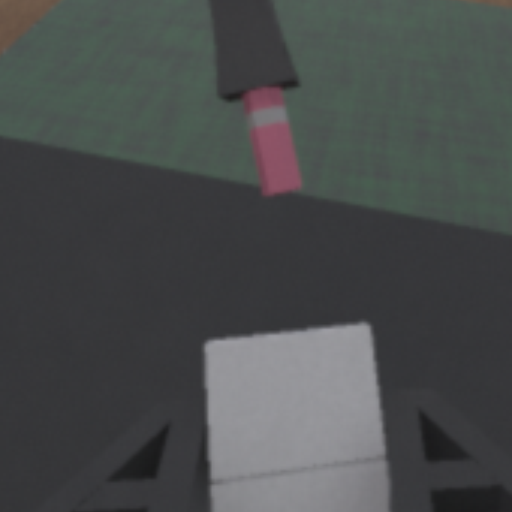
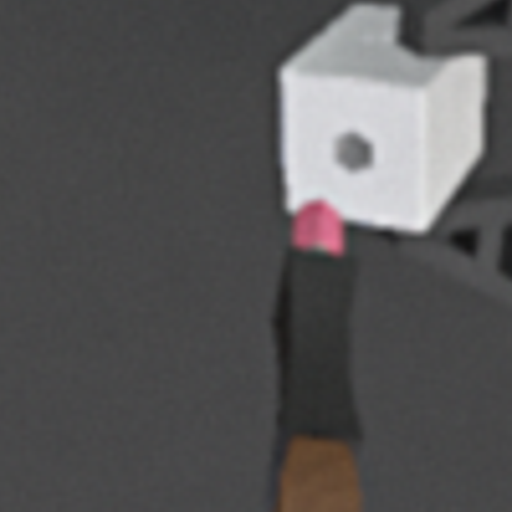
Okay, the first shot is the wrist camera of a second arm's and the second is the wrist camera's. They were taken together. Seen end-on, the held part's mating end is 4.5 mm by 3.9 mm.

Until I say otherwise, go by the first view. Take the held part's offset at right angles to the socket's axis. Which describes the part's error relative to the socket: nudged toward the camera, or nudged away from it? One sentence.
It's nudged toward the camera.

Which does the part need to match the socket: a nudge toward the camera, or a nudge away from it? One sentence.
It needs a nudge away from the camera.

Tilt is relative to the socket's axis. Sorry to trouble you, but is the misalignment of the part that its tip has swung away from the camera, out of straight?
Yes

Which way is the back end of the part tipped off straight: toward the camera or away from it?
The back end is tipped toward the camera.

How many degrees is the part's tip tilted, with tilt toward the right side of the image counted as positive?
7.3°

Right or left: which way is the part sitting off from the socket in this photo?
right

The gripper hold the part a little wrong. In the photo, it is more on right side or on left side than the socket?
Right side

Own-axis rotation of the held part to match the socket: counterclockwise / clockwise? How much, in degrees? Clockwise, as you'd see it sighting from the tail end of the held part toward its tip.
Can't tell exactly from this view: somewhere between 10.0° clockwise and 20.0° counterclockwise. A closer look or another angle would help.
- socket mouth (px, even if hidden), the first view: (287, 349)
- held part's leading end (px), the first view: (282, 192)
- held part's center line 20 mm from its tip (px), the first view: (246, 22)
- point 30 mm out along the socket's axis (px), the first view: (267, 103)
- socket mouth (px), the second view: (352, 152)
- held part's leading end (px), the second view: (317, 215)
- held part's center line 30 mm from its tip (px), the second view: (312, 425)
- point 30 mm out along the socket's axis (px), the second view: (238, 279)
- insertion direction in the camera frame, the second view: [0.22, -0.46, 0.86]
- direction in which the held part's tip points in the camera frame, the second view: [-0.12, -0.60, 0.79]
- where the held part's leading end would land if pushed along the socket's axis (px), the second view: (375, 148)
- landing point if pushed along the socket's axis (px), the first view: (295, 342)
